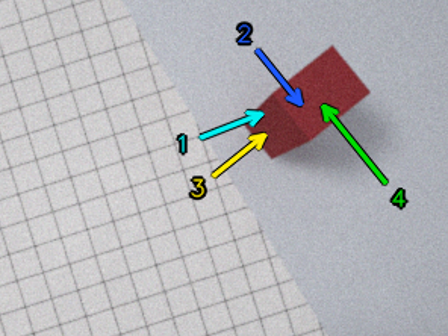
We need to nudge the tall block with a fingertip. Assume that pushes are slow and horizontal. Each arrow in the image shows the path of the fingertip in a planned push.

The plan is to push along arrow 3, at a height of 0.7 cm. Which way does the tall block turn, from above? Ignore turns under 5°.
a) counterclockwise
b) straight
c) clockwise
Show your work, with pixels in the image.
The push goes from (214, 175) to (264, 135).
In the image, it goes mostly right.
The center of mass is at (297, 109). Projected to the push's height, it's at (283, 120).
The push's line passes through the center of mass.
Pushing right, through the center of mass, slides it with almost no turn.
Answer: b
